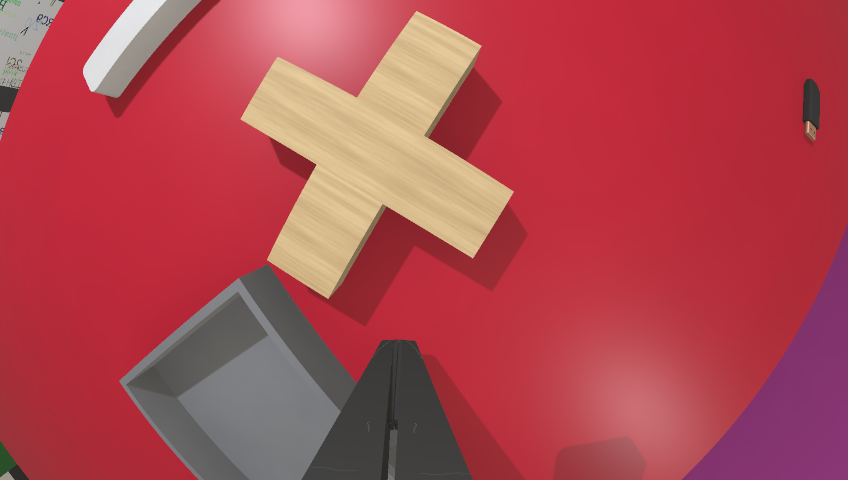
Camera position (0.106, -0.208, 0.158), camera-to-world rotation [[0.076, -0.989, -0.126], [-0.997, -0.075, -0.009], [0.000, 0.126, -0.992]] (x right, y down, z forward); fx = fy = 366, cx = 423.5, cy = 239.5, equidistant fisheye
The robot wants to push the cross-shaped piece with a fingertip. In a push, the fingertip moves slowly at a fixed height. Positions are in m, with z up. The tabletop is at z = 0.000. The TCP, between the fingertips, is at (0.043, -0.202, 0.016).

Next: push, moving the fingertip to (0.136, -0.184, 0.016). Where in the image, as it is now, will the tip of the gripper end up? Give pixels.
(369, 114)

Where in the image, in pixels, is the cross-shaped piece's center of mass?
(373, 153)

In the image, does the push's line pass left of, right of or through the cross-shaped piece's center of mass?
Through it

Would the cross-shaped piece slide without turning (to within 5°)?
Yes

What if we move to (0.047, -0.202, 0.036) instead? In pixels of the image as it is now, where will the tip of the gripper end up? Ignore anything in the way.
(396, 358)
